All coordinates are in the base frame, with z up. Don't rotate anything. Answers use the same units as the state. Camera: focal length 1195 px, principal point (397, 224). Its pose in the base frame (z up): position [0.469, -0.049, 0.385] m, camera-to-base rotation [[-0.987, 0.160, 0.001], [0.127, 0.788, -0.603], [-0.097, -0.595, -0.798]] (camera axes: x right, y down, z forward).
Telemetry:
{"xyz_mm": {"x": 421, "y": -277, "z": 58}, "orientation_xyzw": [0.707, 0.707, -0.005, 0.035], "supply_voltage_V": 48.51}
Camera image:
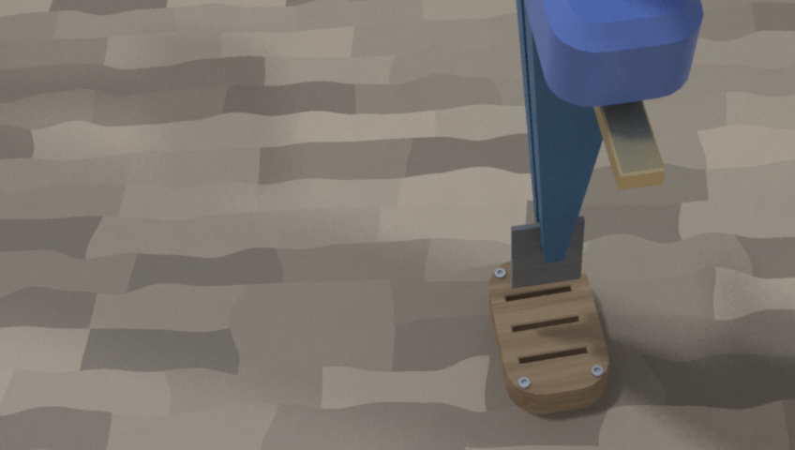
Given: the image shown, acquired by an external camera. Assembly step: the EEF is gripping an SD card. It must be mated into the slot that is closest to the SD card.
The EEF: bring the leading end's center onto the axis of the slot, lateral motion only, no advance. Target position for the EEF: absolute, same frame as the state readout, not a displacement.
{"x": 421, "y": -275, "z": 58}
